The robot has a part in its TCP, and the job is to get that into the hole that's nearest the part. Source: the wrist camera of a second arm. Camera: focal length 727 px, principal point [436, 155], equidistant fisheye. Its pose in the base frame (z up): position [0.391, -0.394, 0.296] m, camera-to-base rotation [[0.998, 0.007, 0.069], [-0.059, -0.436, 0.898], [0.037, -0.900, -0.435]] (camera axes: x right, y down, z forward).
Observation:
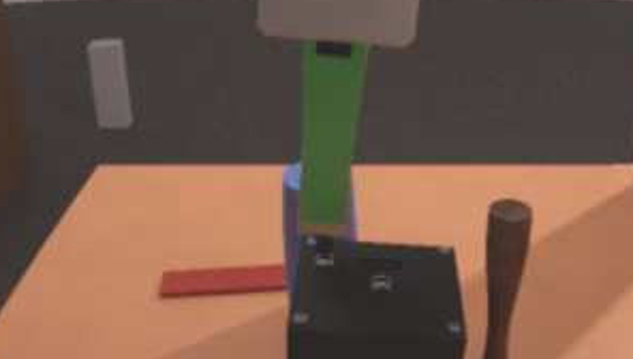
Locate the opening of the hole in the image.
[324, 260]

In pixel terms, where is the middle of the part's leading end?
[324, 250]

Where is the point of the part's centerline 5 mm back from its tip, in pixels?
[324, 241]

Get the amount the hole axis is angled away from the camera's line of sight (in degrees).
56°

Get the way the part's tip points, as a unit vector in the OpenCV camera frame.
[-0.04, 0.90, 0.44]

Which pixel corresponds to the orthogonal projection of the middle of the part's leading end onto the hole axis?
[324, 250]

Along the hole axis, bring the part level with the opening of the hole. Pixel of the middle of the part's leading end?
[324, 260]

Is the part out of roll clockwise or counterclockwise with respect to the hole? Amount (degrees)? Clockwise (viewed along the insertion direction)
Can't tell exactly from this view: somewhere between 15° clockwise and 38° counterclockwise. I'd look again from closer, or from another side.

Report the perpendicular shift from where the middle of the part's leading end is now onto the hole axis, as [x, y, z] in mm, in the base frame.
[0.0, 0.0, 0.0]

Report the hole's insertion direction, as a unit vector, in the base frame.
[-0.07, 0.00, -1.00]

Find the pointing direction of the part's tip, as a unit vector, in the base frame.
[0.00, 0.00, -1.00]
